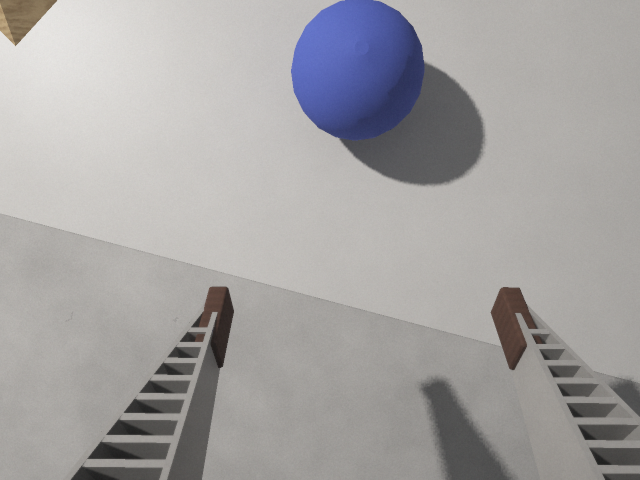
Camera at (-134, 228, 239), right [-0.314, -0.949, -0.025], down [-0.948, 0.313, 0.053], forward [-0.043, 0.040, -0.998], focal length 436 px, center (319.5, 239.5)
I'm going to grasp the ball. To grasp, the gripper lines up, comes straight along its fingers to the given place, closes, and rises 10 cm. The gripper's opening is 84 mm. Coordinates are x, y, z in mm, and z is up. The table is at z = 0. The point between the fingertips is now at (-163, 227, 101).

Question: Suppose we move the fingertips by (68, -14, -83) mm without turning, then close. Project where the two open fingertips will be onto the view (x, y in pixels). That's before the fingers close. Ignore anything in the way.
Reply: (252, 131) and (419, 130)

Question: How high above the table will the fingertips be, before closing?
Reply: 18 mm

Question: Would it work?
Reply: No

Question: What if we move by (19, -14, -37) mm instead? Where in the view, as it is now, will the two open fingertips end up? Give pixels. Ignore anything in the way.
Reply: (269, 227) and (478, 227)

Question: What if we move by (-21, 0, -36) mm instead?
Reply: (268, 331) and (476, 332)
